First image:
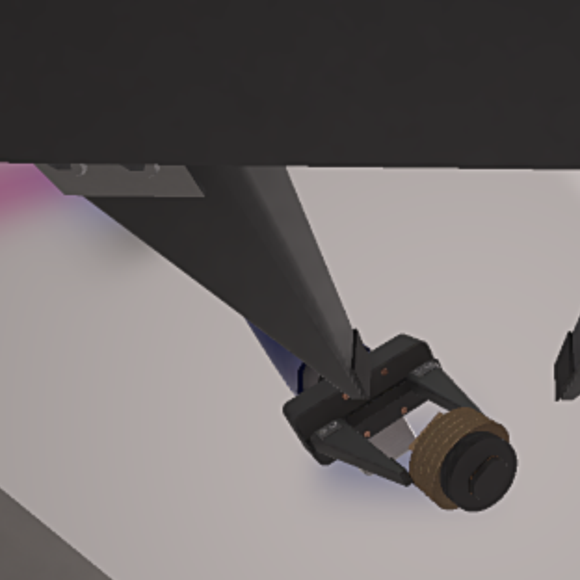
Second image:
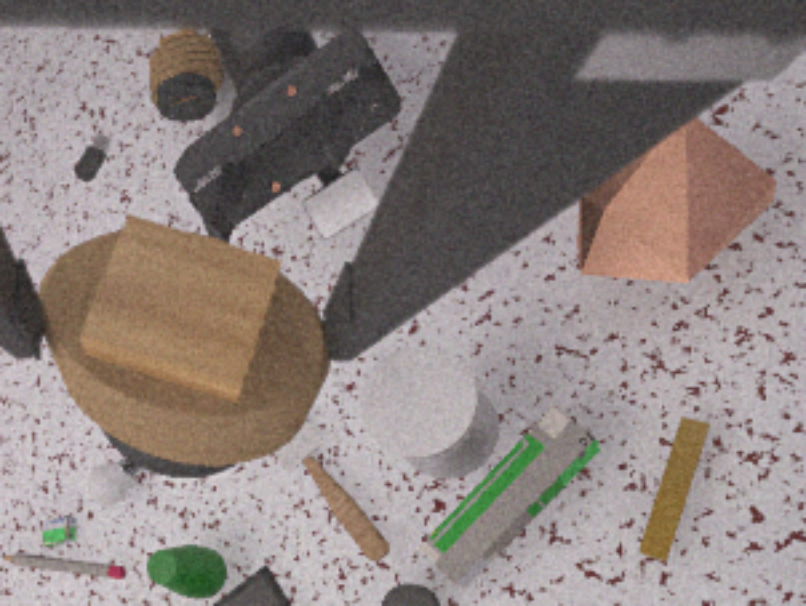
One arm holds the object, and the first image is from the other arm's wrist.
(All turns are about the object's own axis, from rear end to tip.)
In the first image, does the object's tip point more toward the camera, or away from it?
toward
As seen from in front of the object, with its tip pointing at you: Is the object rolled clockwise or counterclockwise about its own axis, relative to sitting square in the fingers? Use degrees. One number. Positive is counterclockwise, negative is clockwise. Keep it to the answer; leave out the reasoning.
18
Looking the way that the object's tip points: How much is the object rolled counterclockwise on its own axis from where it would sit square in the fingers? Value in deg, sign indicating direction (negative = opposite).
-18
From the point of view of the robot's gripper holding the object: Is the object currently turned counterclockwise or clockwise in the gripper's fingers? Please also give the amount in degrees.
clockwise, 18°
